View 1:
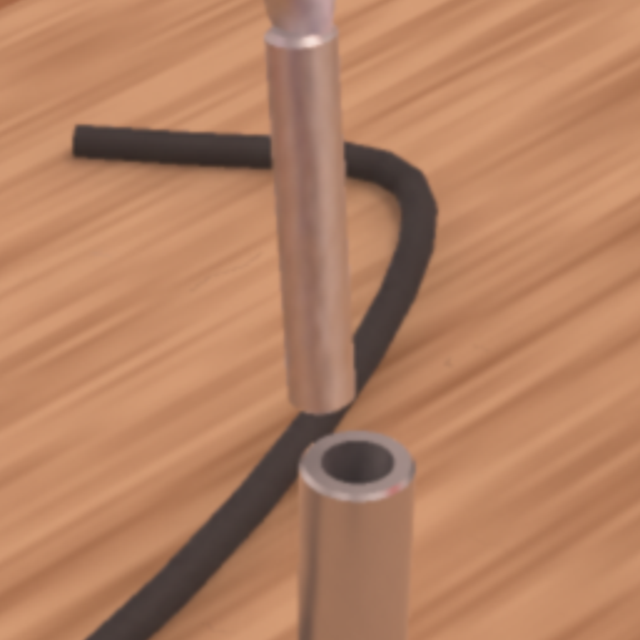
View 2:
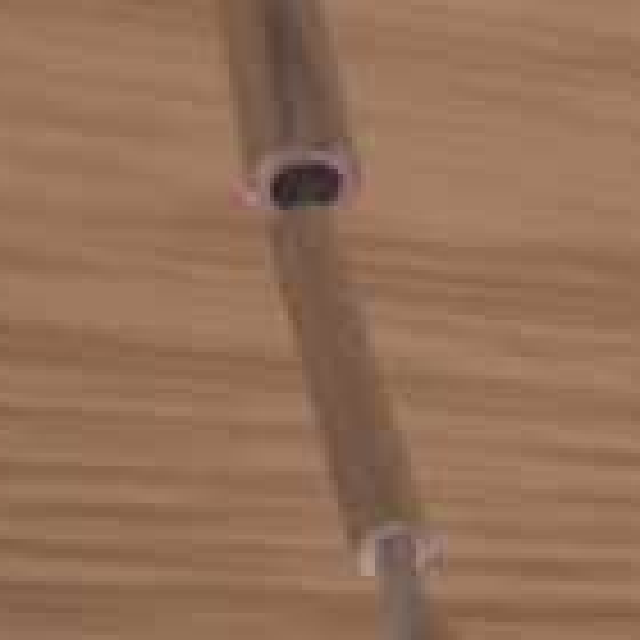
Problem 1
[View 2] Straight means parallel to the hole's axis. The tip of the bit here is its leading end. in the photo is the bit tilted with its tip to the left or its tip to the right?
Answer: left
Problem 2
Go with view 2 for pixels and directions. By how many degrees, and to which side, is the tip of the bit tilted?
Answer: 3° to the left
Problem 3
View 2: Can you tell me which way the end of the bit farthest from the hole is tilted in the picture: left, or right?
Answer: Right
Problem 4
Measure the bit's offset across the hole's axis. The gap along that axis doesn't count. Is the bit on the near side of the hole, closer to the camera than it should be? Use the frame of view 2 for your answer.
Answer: Yes
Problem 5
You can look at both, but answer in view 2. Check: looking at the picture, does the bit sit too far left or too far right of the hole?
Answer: Too far left
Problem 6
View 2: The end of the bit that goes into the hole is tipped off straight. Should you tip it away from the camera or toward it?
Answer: toward
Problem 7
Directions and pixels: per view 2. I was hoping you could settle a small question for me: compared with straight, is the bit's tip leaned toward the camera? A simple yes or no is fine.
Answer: No
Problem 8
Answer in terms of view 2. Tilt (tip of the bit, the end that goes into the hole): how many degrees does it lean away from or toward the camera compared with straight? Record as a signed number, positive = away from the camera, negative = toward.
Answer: 5°
